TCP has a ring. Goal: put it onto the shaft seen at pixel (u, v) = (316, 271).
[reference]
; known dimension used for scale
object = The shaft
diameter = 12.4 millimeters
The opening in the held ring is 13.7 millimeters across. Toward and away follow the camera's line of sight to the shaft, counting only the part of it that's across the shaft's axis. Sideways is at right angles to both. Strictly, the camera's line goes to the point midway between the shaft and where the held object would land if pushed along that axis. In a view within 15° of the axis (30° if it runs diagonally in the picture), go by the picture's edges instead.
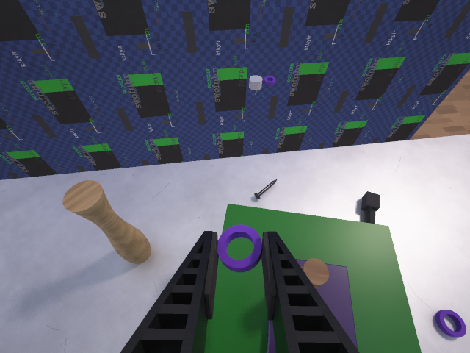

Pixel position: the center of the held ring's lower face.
[240, 250]
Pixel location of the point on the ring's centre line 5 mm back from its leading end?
[239, 246]
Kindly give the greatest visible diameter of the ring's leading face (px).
43
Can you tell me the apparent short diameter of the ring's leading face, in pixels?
41
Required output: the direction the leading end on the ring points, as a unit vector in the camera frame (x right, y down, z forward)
[0.12, 0.64, 0.76]
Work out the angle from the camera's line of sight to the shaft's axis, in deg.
23
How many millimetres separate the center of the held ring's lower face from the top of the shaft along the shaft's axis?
8.0 mm
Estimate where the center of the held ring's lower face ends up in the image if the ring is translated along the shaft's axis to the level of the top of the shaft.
[240, 255]
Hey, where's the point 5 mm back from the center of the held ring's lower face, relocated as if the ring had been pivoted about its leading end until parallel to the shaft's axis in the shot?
[240, 246]
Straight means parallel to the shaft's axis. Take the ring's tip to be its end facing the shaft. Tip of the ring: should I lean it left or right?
Left.
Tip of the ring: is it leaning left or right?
Right.
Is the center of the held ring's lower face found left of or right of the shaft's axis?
left
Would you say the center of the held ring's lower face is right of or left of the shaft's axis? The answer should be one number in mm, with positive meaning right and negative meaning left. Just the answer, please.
-35.4
